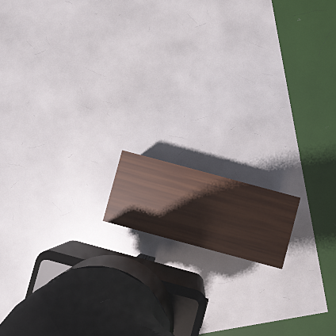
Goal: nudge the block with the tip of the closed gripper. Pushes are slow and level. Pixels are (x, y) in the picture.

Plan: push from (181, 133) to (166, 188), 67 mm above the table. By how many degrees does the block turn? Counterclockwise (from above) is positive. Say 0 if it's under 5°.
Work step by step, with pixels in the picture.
In the picture, it goes mostly down.
The center of mass is at (200, 207).
The push's line passes left of the center of mass.
Pushing down, left of the center of mass, turns it counterclockwise.
Answer: 17
